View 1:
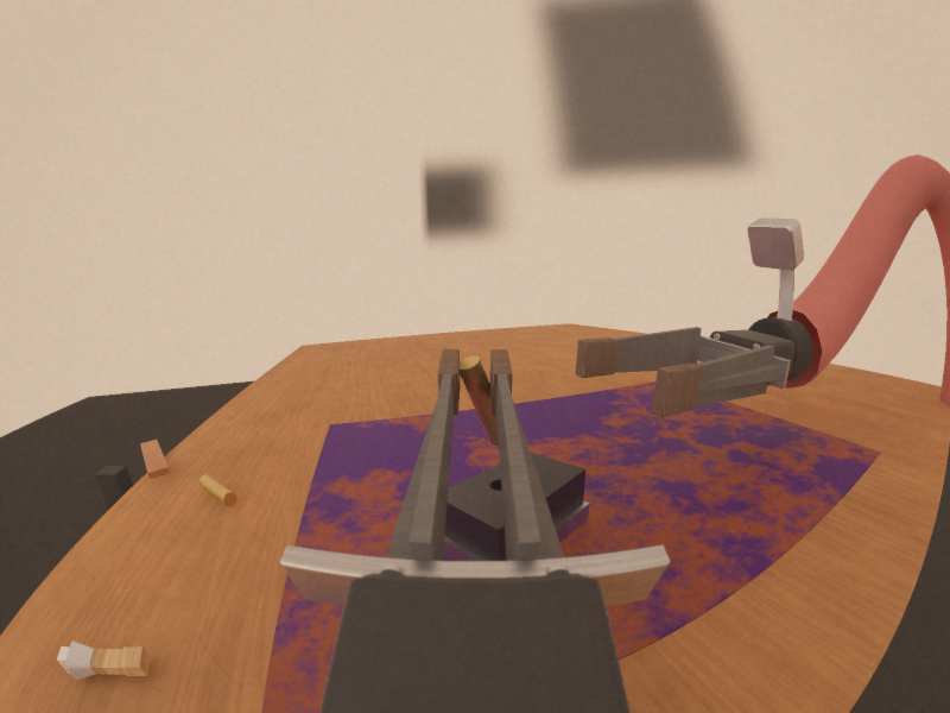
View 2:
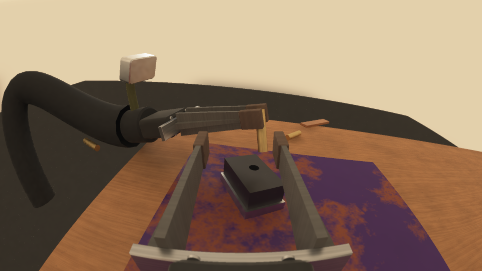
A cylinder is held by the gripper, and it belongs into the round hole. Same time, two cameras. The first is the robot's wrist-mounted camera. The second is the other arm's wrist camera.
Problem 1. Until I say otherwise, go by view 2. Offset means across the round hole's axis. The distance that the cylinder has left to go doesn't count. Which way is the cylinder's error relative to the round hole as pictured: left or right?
Right
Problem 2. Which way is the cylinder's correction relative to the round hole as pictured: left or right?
Left
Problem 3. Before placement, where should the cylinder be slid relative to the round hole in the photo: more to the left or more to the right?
It should be slid more to the left.
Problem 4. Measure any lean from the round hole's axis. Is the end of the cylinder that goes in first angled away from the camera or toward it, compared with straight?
toward
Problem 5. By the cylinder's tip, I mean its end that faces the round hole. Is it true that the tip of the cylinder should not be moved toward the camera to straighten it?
Yes
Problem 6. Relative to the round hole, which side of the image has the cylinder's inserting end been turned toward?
Right
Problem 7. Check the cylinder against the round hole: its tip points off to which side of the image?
Right
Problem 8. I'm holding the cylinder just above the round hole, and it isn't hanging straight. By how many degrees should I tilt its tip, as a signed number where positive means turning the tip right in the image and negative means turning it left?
-13°
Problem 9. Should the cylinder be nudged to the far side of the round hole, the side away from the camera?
Yes
